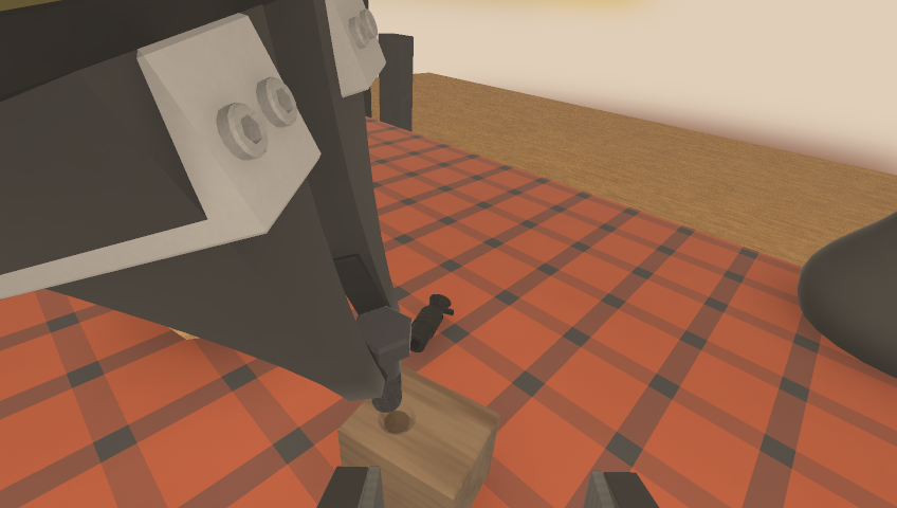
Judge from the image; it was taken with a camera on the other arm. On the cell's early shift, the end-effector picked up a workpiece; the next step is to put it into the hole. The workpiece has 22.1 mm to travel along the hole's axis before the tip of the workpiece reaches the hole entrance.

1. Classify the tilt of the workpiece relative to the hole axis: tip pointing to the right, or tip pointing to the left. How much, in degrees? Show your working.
Tip at (386, 400)
20 mm back along its center line: (383, 352)
If it were straight, that would be at (386, 344)
The difference has a component of 2.0 px to the left
At about 4.25 px/mm, that's 2.0 / 4.25 = 0.5 mm
Its back end leans asin(0.5 / 20) = 1° that way, so its tip points to the right
So: Right, 1°
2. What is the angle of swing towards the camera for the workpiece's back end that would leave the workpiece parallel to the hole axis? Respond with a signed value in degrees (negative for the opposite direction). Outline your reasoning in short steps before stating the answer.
Tip at (386, 400)
20 mm back along its center line: (383, 352)
If it were straight, that would be at (386, 344)
The difference has a component of 7.3 px nearer to the camera
At about 3.0 px/mm, that's 7.3 / 3.0 = 2.4 mm
Its back end leans asin(2.4 / 20) = 7° that way, so its tip points further from the camera
So: -7
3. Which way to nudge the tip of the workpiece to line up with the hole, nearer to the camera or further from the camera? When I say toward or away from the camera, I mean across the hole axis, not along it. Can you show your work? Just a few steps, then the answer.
Tip at (386, 400), hole at (396, 418)
Gap along the axis ≈ 22.1 mm
Pushed straight in, it lands at (387, 450)
Its miss has a component of 31.8 px nearer to the camera
Scale that way ≈ 2.91 px/mm
Offset = 31.8 / 2.91 = 10.9 mm
So: Further
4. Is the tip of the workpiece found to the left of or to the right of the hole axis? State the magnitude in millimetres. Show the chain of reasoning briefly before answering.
Tip at (386, 400), hole at (396, 418)
Gap along the axis ≈ 22.1 mm
Pushed straight in, it lands at (387, 450)
Its miss has a component of 9.4 px to the left
Scale that way ≈ 3.32 px/mm
Offset = 9.4 / 3.32 = 2.8 mm
So: Left, 2.8 mm
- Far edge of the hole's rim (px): (396, 407)
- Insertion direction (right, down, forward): [-0.07, 0.85, 0.52]
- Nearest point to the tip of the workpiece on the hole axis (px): (397, 368)
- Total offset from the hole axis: 11.3 mm
